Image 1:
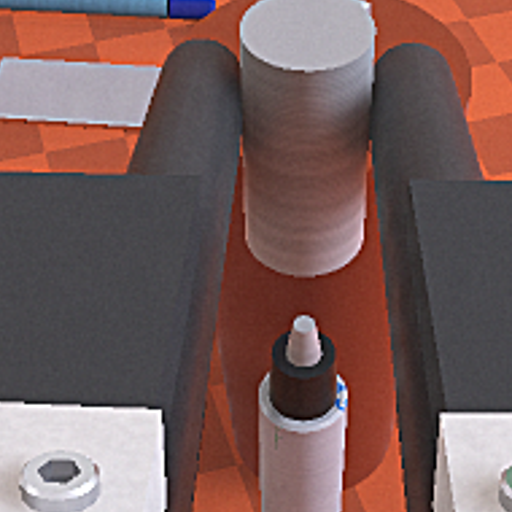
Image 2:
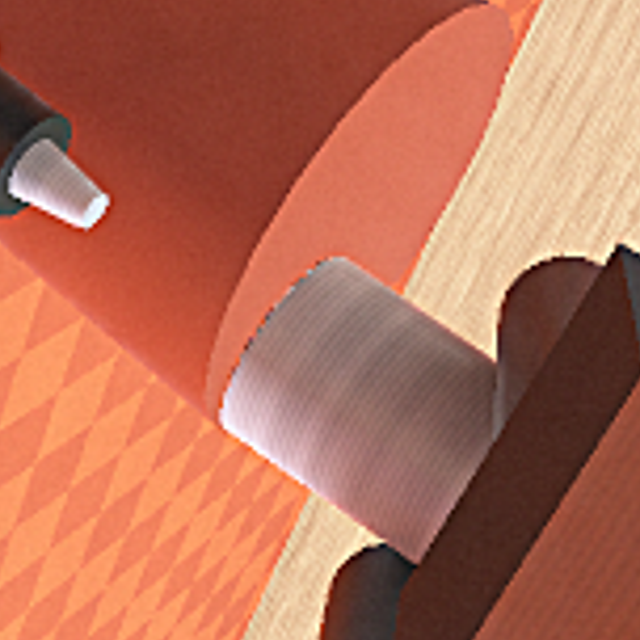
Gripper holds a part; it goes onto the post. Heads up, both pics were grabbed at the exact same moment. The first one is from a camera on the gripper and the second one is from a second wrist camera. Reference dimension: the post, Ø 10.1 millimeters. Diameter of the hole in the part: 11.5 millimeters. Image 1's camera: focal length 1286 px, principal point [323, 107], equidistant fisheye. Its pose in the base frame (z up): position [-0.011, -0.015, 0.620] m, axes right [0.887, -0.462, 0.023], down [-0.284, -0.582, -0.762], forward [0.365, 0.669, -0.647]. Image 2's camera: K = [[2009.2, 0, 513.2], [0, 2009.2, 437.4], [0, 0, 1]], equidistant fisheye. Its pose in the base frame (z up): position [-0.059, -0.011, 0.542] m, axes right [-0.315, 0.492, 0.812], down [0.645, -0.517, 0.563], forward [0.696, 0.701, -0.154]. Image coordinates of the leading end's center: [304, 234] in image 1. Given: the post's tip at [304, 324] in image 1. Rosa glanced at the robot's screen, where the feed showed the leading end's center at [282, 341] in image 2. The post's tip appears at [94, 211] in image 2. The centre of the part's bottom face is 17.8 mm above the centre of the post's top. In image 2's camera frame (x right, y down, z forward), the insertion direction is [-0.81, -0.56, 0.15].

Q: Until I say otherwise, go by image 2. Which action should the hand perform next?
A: It's lined up and straight, so guide it straight on.
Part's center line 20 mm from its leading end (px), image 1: [306, 114]
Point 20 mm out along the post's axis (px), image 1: [306, 222]
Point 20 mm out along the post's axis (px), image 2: [305, 360]
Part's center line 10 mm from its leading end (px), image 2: [394, 419]
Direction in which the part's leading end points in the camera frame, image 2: [-0.81, -0.56, 0.15]
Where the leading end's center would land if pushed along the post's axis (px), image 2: [95, 209]
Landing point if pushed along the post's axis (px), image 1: [302, 324]
